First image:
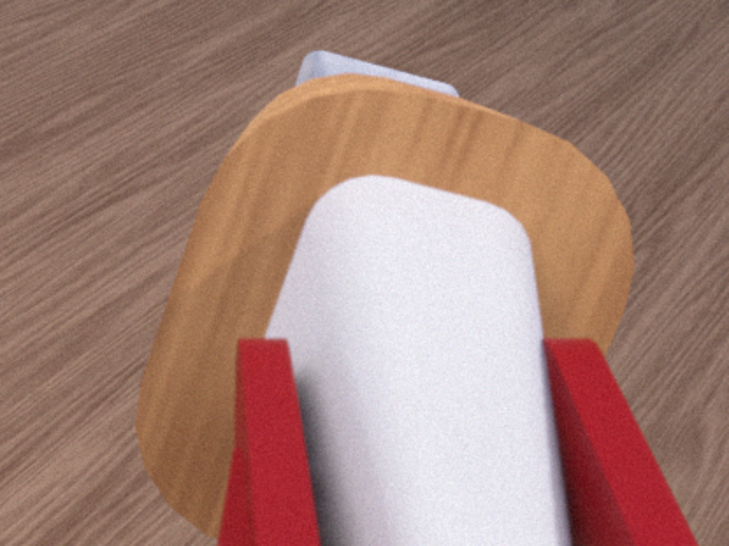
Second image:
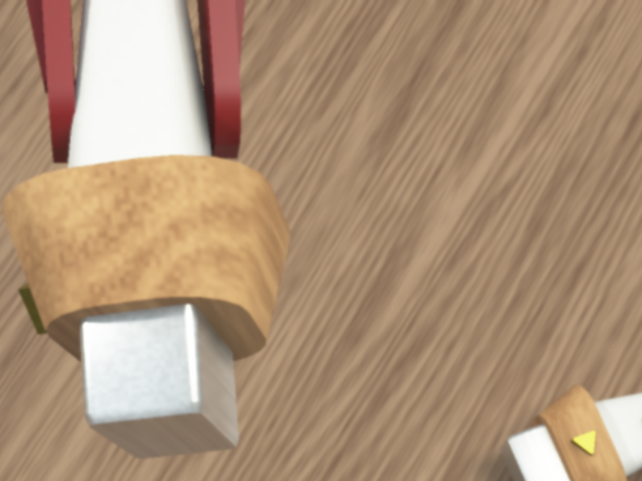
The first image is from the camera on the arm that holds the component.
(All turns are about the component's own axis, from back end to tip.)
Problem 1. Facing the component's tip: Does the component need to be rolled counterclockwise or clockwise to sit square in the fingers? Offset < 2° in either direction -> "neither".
clockwise
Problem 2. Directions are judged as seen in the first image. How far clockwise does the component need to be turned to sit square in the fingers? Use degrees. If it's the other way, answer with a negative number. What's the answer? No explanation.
-16.1
